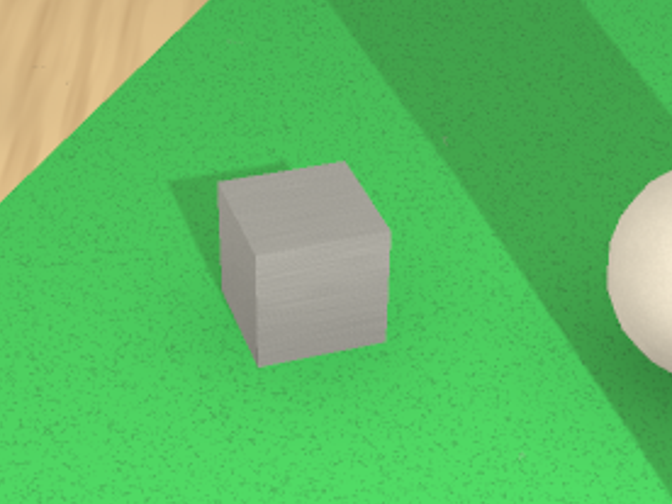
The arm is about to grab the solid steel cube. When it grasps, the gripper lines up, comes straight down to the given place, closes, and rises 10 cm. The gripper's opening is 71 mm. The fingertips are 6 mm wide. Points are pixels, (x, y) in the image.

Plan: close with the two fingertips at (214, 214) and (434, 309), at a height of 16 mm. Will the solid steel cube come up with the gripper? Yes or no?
Yes
